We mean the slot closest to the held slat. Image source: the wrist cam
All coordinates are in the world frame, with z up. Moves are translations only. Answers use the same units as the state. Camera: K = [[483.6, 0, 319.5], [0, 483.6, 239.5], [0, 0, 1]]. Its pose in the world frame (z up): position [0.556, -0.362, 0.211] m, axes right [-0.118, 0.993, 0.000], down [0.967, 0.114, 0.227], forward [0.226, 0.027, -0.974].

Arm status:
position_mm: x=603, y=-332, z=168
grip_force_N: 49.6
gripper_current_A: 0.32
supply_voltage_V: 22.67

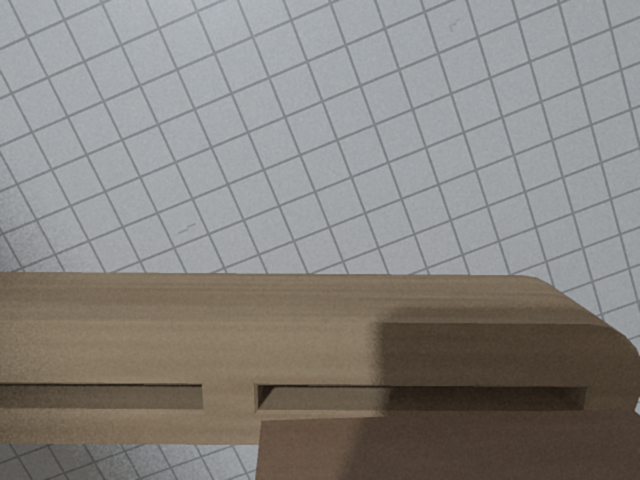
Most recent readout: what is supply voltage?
22.67 V
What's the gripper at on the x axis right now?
603
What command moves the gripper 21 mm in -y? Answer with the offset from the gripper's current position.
x=0, y=-21, z=0
